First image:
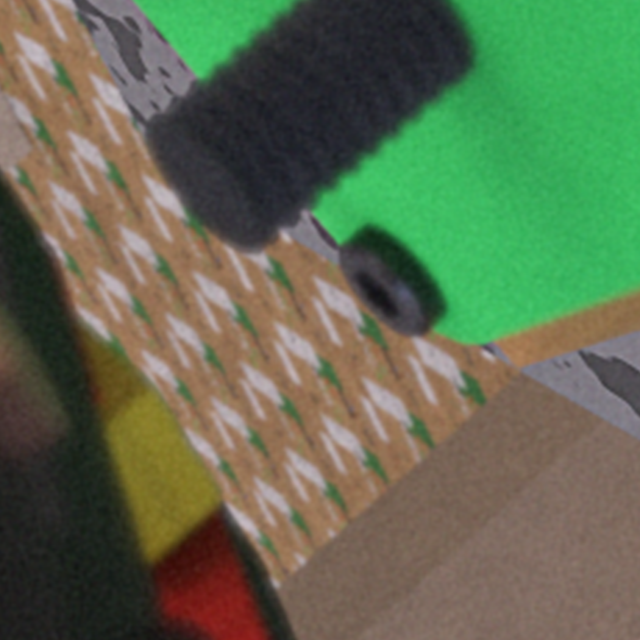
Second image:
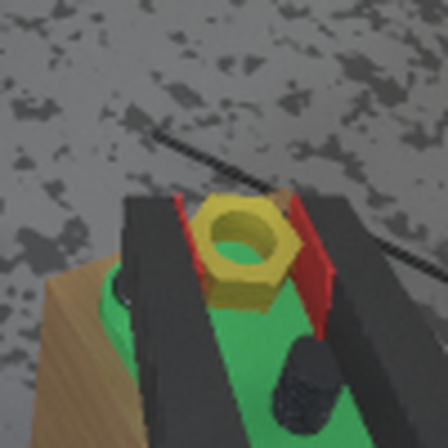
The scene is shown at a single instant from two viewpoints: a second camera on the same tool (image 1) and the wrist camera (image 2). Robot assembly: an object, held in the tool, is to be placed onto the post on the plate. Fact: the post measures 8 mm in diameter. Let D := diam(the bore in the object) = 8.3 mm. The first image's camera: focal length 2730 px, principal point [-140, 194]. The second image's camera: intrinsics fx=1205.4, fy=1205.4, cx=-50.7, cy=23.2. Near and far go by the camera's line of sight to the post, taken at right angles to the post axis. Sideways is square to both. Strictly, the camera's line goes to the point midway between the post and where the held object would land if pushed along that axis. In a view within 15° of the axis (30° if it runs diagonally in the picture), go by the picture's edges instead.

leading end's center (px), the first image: [122, 399]
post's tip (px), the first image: [200, 189]
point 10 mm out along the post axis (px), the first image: [33, 330]
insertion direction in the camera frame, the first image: [0.76, -0.62, 0.20]
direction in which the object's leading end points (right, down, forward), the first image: [0.76, -0.62, 0.20]
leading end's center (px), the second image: [234, 268]
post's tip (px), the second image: [320, 359]
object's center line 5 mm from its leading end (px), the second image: [240, 245]
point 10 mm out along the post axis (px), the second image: [338, 316]
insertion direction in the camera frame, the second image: [0.00, 0.71, 0.71]
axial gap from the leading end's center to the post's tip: 6 mm
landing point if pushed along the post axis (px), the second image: [226, 293]
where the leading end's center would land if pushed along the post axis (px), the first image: [212, 322]
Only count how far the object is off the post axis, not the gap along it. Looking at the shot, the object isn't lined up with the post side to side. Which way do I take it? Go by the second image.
Right
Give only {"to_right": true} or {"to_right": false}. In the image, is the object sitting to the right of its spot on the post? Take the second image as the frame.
{"to_right": false}
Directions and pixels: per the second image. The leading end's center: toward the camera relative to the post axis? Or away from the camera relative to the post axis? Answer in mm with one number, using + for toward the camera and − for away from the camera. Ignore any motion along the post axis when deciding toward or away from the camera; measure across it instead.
-4
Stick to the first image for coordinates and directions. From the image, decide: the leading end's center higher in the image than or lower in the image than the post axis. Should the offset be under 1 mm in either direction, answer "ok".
lower
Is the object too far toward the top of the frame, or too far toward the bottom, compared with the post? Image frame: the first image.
Too far toward the bottom
